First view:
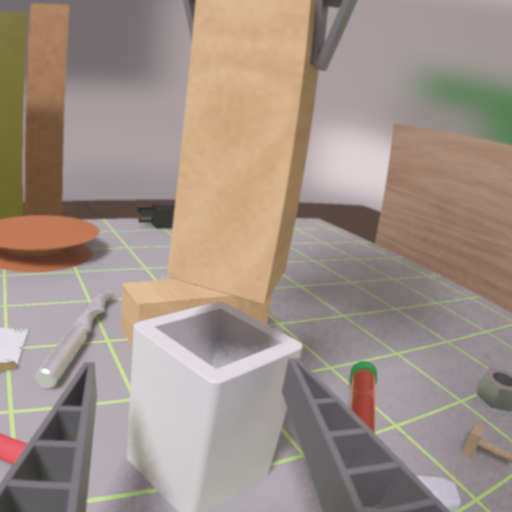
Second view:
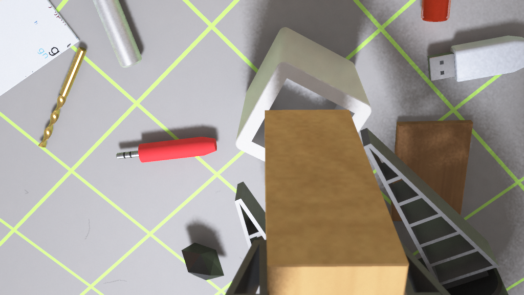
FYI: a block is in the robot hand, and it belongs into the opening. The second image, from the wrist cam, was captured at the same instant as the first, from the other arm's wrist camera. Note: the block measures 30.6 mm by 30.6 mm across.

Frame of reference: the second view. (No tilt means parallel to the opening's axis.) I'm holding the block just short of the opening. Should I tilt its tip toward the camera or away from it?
Away from the camera.
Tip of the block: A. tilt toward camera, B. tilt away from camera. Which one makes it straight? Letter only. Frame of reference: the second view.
B
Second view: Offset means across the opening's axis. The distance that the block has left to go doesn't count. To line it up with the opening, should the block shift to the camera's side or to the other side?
the other side
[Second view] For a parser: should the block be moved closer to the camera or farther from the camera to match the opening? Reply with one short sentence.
It should be moved farther from the camera.
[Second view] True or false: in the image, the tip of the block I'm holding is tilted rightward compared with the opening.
False
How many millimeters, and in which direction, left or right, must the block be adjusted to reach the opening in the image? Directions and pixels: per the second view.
0.8 mm, left
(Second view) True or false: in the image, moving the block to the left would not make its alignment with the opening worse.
True
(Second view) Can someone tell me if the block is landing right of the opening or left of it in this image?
It's landing right of it.
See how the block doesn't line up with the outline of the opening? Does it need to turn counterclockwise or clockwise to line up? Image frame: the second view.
clockwise
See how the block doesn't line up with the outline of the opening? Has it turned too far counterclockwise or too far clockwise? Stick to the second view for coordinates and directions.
counterclockwise
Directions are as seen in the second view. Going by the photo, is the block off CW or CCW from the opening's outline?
It's off 28° CCW.
